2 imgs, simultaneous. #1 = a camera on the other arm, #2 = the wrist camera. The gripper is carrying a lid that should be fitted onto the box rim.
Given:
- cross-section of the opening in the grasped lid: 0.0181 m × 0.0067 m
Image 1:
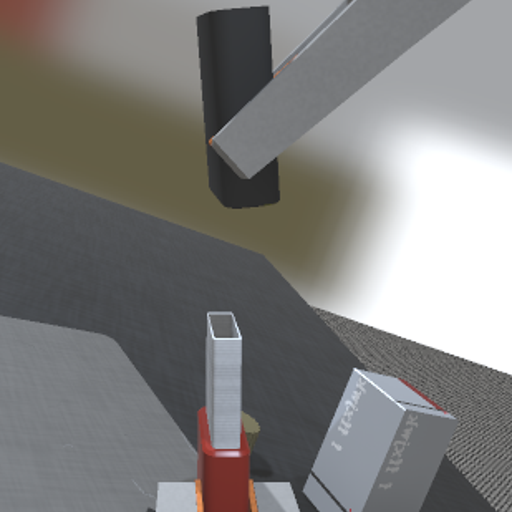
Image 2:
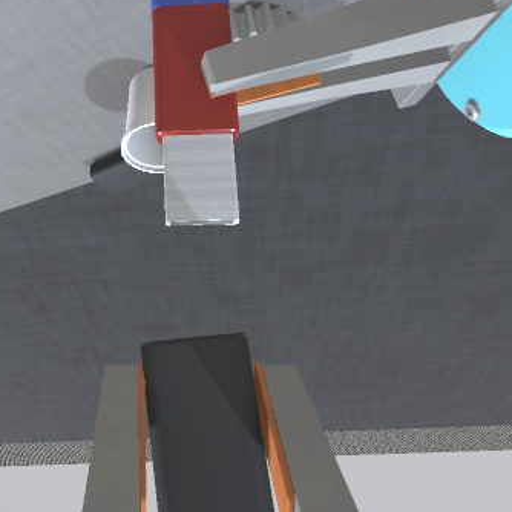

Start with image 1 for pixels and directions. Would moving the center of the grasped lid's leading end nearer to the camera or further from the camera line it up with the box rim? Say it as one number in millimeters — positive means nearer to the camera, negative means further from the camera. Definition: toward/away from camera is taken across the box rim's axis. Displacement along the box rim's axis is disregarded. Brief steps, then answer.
Image 1: leading end at (242, 194), box rim at (223, 325)
Image 2: leading end at (193, 338), box rim at (202, 222)
Let g be the gap along the axis, d the offset away from image 1's camera, and s the offset to the right in image 1
s ≈ 3.4 mm
In image 1 it looks 24.7 mm out along the axis: 0.95 g + 0.31 d = 24.7
In image 2 it looks -3.2 mm across the axis (right is positive): -0.99 d + 0.16 s = -3.2
Solving: g = 24.8 mm, d = 3.8 mm
Answer: +3.8
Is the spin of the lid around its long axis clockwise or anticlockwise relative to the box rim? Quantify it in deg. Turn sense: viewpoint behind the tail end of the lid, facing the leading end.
5 deg anticlockwise
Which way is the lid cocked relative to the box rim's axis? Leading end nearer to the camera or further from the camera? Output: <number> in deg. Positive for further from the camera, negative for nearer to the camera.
+6
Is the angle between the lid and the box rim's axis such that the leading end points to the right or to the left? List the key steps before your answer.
Leading end at (242, 194)
30 mm back along its center line: (231, 36)
If it were straight, that would be at (244, 36)
The difference has a component of 12.6 px to the left
At about 5.39 px/mm, that's 12.6 / 5.39 = 2.3 mm
Its tail end leans asin(2.3 / 30) = 4° that way, so its leading end points to the right
Answer: Right
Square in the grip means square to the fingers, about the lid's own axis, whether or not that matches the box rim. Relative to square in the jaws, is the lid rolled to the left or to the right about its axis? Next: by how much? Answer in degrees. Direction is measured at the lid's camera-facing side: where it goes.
7 deg right
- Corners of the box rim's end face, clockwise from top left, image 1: (206, 312), (232, 312), (242, 339), (212, 339)
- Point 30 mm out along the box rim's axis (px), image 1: (224, 169)
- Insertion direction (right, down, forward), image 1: [0.00, 1.00, 0.10]
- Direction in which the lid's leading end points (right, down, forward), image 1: [0.09, 0.98, 0.19]
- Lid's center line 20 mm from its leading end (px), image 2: (207, 446)
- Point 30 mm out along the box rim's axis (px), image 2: (210, 365)
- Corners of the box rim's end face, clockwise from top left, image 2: (165, 221), (239, 219), (237, 224), (165, 225)
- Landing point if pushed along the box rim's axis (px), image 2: (187, 219)
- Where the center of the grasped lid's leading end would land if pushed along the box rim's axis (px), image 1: (241, 319)
